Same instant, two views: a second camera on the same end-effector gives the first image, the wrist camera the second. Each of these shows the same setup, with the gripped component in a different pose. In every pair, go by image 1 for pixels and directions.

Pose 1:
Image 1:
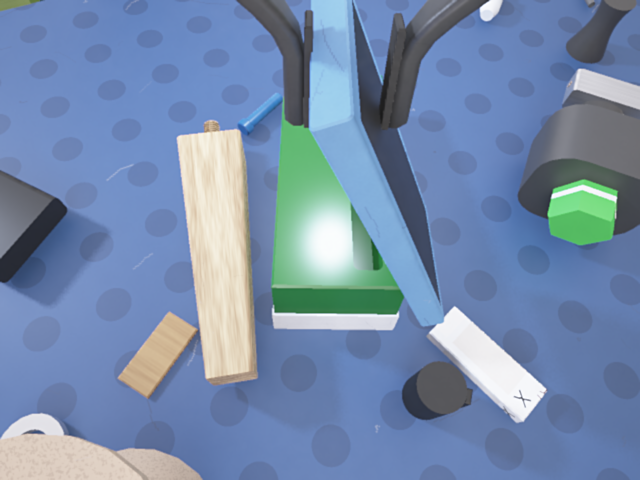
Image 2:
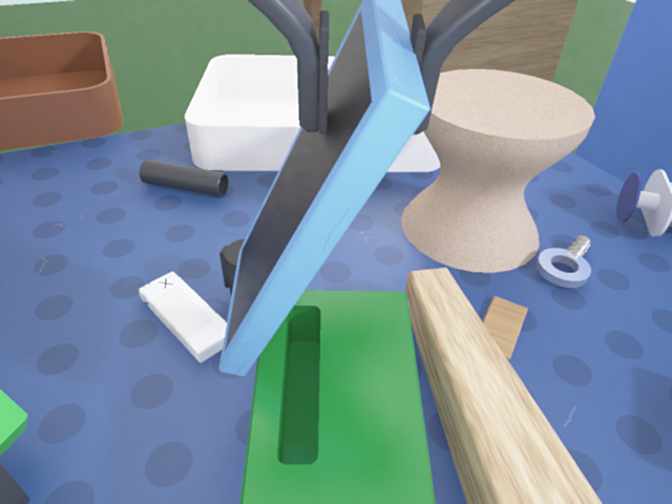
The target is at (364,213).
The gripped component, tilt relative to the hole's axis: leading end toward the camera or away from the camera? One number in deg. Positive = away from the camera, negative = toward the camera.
9
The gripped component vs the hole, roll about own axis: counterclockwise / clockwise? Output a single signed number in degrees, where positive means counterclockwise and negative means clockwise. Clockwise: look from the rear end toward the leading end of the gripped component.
0
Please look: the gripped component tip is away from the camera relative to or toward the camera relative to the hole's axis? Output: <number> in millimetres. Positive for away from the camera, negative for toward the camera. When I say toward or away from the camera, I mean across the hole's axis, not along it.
-16.0
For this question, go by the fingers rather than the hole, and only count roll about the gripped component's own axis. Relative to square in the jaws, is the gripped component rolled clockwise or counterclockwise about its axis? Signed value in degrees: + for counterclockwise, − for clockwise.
0

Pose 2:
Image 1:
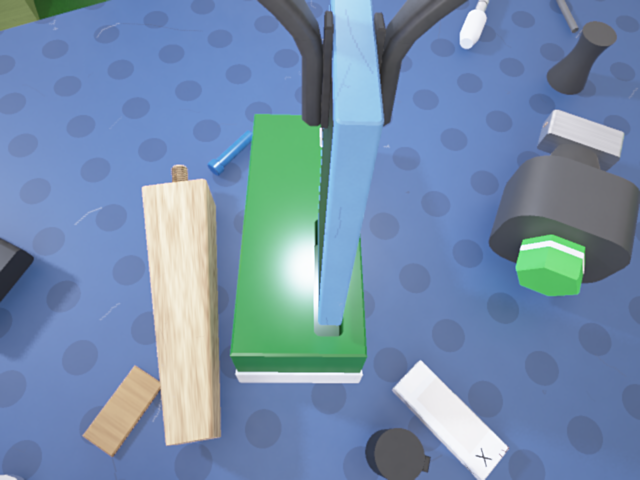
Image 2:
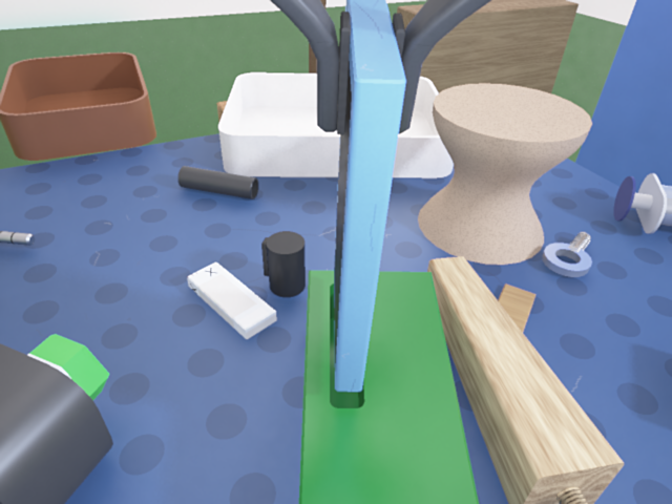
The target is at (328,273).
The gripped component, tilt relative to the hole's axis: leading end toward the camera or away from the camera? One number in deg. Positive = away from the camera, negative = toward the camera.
0
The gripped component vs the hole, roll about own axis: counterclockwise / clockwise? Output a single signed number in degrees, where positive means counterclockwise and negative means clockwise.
0
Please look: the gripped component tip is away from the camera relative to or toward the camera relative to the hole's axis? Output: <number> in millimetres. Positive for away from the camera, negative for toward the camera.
0.0
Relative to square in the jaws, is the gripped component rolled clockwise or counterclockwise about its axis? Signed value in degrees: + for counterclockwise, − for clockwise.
0

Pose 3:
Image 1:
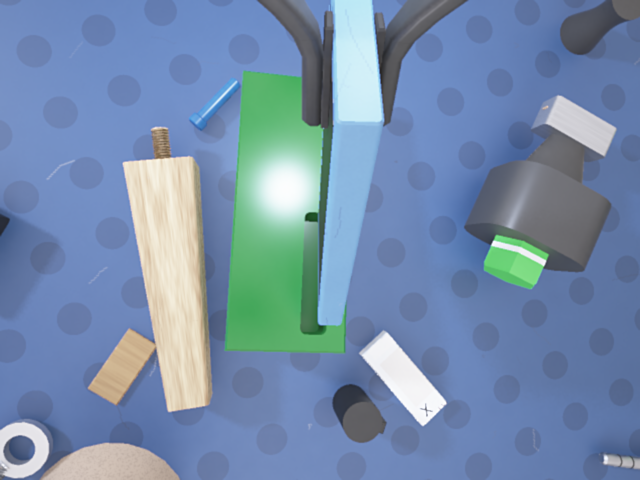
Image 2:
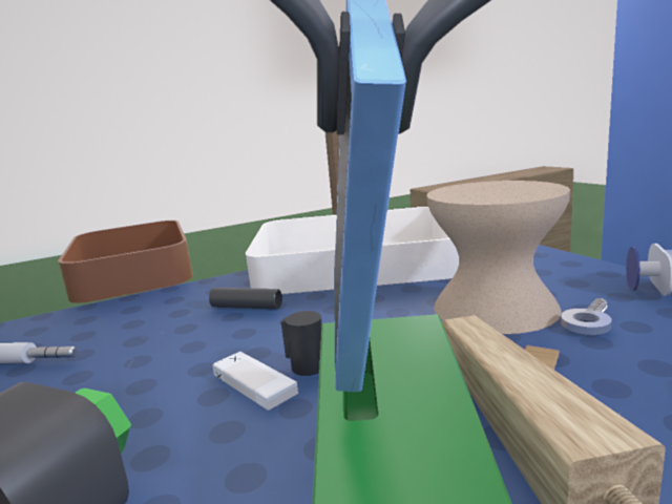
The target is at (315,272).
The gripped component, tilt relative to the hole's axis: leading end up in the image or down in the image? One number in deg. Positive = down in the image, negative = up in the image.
22
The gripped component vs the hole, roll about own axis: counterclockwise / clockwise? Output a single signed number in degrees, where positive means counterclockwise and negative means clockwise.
0
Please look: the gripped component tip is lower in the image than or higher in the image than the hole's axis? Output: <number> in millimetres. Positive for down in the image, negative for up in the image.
-1.7
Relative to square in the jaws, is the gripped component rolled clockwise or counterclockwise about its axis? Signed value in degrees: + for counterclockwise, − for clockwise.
0

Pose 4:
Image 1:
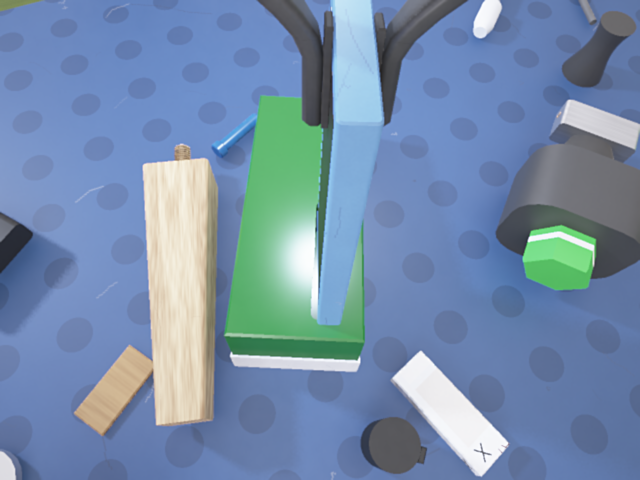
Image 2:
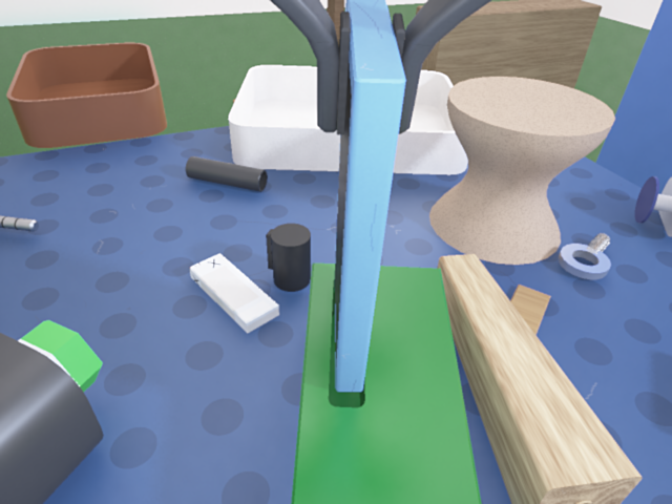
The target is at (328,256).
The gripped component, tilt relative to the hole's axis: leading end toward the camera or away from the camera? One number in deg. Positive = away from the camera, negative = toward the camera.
0
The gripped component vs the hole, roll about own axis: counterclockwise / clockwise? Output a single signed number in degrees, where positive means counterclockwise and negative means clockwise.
2
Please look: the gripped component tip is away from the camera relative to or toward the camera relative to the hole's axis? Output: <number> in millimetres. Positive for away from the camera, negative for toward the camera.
-3.4
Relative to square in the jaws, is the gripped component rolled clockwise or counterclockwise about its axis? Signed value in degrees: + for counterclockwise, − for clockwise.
0
